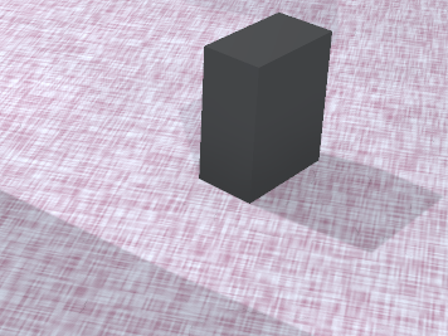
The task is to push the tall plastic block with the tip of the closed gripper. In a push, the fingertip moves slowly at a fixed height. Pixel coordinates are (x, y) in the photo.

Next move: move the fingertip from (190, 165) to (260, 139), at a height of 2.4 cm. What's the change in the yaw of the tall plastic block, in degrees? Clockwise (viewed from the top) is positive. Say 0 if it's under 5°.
-17

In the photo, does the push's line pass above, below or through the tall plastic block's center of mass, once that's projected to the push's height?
Below it

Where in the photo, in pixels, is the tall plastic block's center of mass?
(264, 106)

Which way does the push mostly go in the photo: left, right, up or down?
right
